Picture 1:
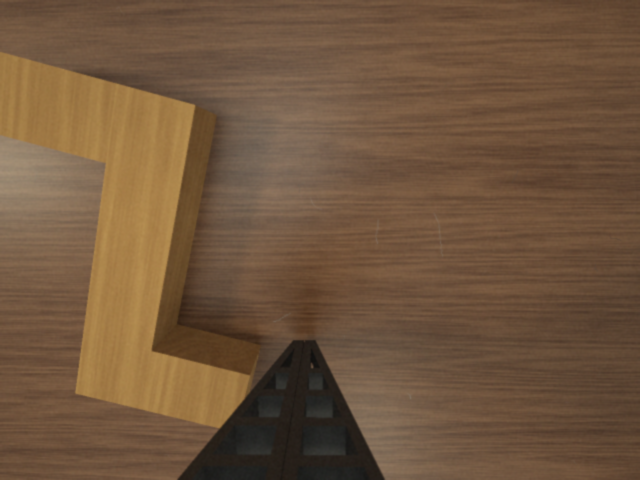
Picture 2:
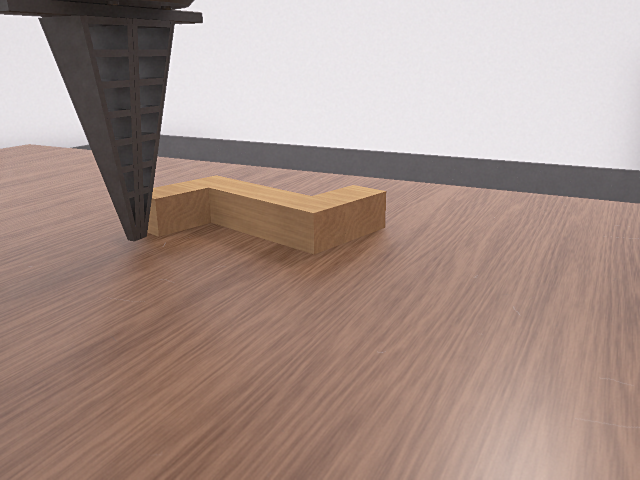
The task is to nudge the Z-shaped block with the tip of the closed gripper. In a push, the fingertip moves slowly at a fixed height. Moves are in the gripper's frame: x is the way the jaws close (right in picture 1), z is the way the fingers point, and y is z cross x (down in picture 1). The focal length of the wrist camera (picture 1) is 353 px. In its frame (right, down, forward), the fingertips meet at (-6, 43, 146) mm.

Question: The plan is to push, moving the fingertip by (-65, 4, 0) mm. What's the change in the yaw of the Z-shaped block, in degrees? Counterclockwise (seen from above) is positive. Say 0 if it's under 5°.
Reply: -29

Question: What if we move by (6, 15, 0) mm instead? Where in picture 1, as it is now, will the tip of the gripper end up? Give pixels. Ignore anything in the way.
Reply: (319, 377)
